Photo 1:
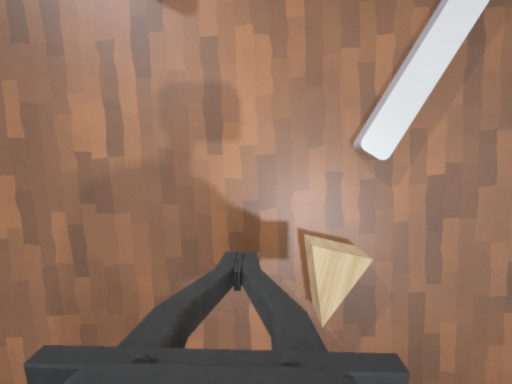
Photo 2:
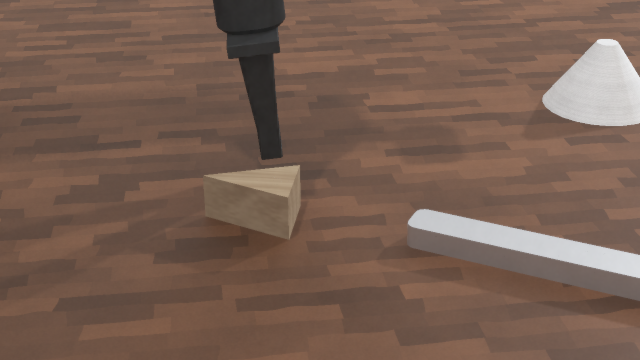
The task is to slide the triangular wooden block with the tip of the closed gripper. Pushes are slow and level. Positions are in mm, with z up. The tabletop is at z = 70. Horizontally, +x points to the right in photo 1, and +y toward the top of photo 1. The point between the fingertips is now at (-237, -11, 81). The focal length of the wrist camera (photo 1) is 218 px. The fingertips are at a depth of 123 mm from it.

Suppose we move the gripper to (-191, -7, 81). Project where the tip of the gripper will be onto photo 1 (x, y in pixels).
(322, 254)

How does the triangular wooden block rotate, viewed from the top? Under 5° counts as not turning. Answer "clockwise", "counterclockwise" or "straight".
clockwise
